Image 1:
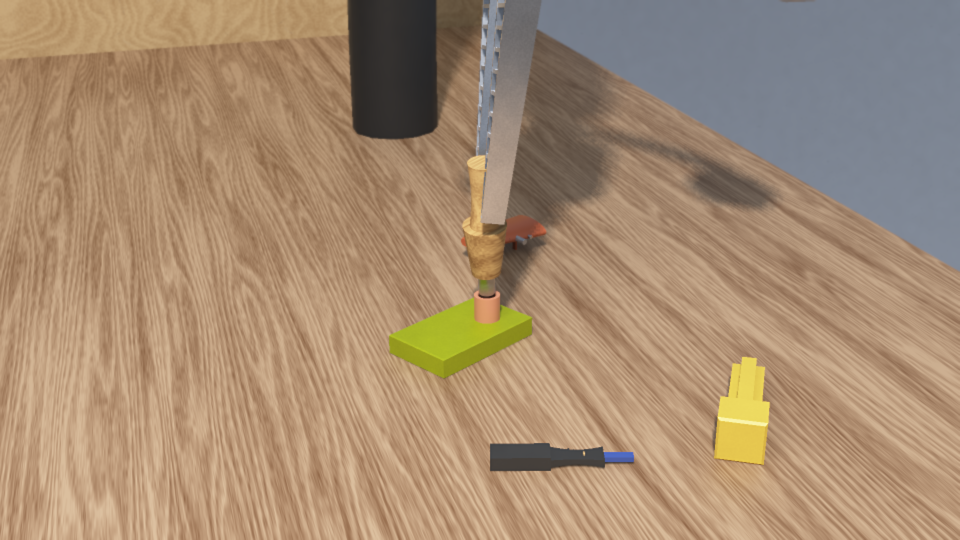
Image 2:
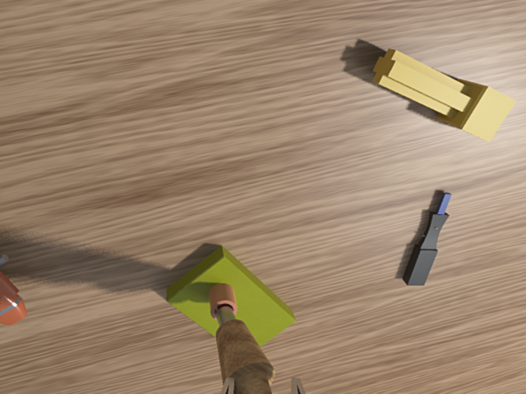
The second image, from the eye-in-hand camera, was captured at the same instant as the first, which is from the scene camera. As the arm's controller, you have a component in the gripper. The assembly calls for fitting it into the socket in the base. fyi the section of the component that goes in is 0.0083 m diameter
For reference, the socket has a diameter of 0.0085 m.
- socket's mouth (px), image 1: (486, 294)
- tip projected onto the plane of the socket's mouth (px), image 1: (486, 294)
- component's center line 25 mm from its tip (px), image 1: (485, 248)
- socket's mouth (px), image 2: (224, 310)
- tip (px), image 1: (486, 291)
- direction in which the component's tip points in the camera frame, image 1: [0.03, 0.84, 0.55]
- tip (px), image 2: (224, 313)
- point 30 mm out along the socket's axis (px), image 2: (231, 362)
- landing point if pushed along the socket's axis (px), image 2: (223, 311)
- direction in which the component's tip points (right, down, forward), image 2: [-0.35, -0.46, 0.82]
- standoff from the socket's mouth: 1 mm
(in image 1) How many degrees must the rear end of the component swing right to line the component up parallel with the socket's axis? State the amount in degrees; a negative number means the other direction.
1
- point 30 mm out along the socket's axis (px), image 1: (486, 237)
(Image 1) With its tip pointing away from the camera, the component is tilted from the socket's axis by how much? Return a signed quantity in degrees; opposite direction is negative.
10
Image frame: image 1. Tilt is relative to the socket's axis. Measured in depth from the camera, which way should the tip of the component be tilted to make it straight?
Toward the camera
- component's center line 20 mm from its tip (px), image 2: (236, 346)
